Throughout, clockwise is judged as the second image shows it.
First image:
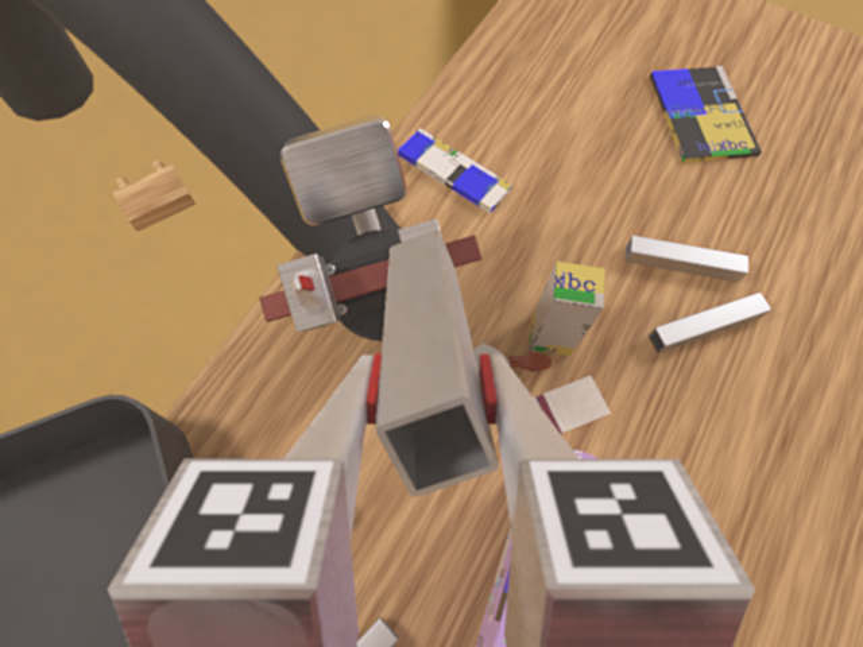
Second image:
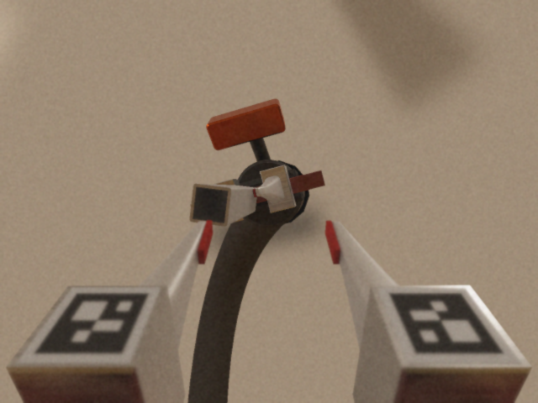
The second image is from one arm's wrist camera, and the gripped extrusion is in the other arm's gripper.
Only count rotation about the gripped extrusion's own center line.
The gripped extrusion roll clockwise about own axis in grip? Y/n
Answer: yes

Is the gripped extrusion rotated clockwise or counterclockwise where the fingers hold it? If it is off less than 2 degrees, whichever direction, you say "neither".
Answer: clockwise

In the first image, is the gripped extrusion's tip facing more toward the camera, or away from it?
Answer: away
